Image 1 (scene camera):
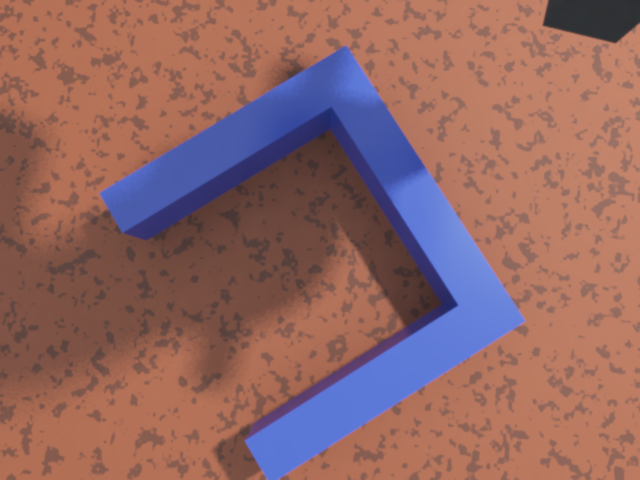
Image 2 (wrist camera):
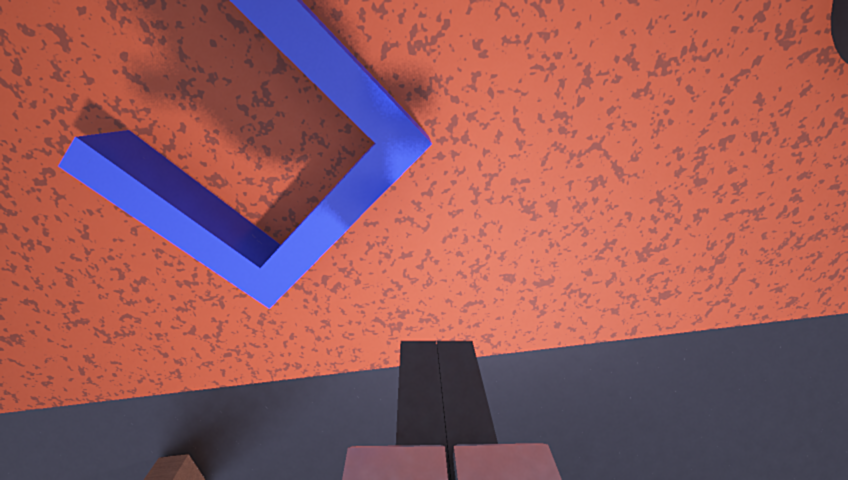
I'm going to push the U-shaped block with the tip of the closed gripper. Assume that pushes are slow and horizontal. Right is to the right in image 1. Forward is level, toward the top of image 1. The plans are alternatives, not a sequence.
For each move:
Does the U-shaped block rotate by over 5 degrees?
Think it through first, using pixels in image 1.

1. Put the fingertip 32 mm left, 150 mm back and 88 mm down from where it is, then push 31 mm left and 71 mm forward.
Center of mass: (338, 241)
Path: (428, 449) to (354, 279)
The line of the push goes through the center of mass.
That leaves almost no lever to turn it.
Answer: No.

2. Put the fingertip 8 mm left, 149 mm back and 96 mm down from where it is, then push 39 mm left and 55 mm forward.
Center of mass: (338, 241)
Path: (480, 440) to (389, 312)
Looking along the push, its line passes 1 mm right of the center of mass.
That leaves almost no lever to turn it.
Answer: No.
